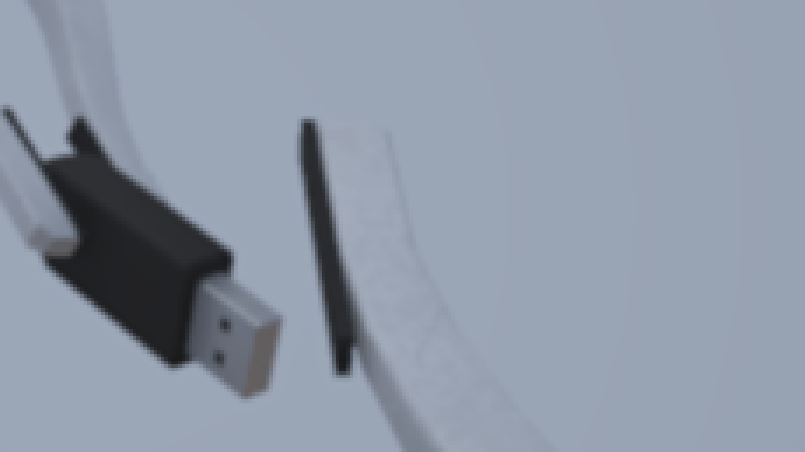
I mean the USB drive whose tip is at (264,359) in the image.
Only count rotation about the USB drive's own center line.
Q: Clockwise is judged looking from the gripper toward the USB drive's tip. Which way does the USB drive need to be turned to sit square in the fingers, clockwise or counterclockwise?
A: counterclockwise
